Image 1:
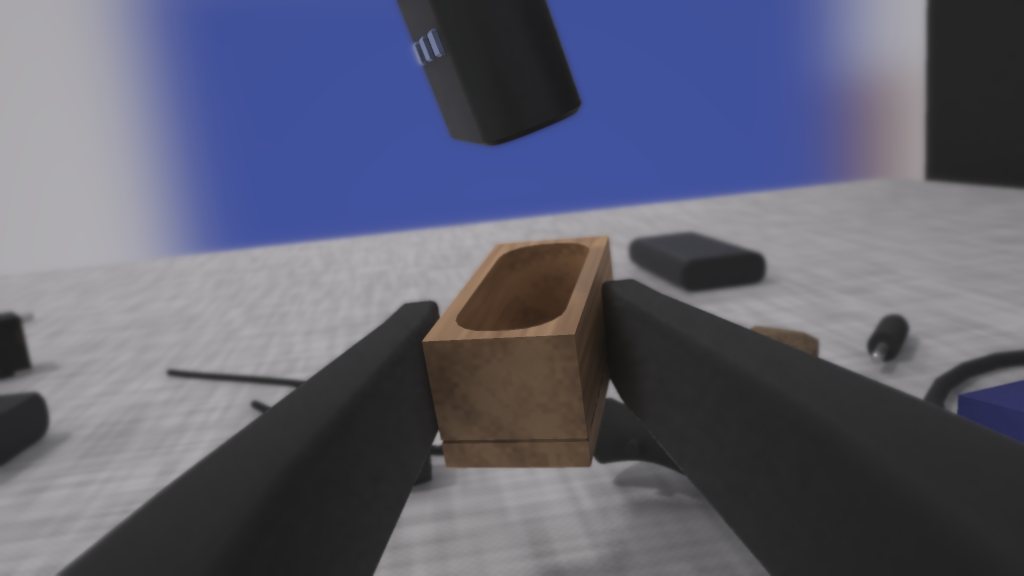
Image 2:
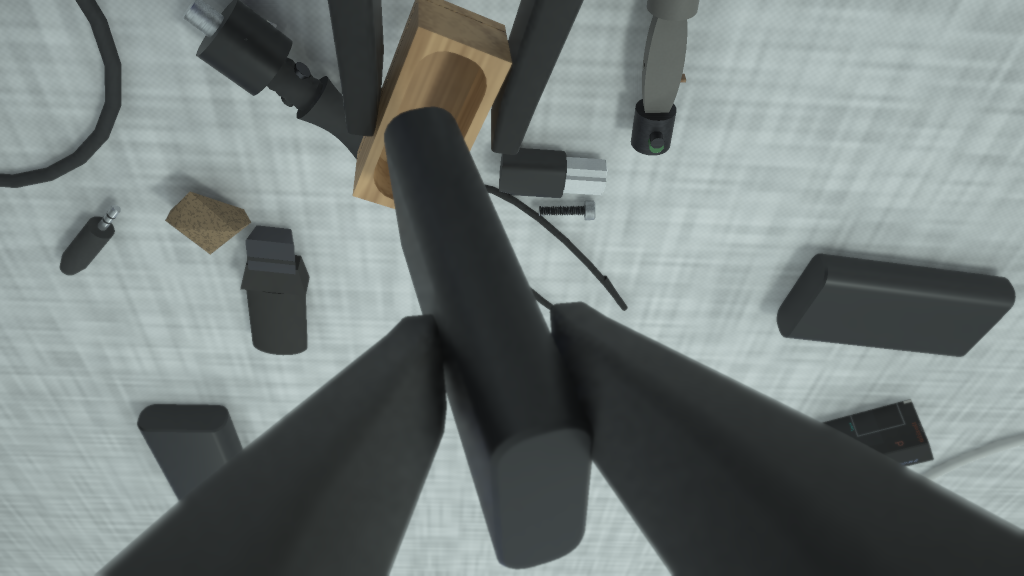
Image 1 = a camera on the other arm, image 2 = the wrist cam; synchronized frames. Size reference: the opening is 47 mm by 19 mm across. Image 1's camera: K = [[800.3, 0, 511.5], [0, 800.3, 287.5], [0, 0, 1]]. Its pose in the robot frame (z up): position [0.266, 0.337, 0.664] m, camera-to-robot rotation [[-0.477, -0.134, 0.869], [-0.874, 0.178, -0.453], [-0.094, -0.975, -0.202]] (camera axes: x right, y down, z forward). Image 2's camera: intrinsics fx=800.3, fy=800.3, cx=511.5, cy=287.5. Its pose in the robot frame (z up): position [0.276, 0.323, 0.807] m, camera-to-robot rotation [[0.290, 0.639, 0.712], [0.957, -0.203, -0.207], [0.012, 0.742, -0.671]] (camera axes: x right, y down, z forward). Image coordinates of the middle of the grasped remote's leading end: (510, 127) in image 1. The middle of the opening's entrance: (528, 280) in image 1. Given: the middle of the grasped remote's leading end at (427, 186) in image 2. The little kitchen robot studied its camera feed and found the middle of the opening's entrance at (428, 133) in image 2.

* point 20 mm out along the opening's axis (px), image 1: (513, 175)
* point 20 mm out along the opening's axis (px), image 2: (428, 174)
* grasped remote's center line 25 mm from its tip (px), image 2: (452, 257)
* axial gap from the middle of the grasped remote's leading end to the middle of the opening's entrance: 29.0 mm
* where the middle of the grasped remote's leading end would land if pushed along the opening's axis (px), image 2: (426, 124)
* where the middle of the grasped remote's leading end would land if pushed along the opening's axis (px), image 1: (533, 284)
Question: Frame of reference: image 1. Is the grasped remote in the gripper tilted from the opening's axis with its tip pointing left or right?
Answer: right
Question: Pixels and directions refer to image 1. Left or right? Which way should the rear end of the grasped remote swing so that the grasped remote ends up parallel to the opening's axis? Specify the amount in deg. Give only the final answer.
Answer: 13 deg right
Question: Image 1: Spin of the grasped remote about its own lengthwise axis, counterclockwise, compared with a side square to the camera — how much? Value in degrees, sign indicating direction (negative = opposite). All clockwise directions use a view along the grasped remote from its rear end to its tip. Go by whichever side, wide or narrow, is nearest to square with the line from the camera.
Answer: 12
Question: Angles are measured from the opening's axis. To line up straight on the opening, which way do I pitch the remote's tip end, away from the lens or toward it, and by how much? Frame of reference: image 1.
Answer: Away from the lens, 2°
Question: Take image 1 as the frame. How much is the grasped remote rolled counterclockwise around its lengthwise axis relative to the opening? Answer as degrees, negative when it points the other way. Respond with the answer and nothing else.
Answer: 27
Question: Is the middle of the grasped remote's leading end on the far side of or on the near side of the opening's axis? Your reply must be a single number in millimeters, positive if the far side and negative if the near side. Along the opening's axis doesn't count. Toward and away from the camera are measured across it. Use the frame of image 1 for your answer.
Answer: -2.4
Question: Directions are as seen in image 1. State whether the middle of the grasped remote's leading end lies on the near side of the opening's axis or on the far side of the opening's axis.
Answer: near side
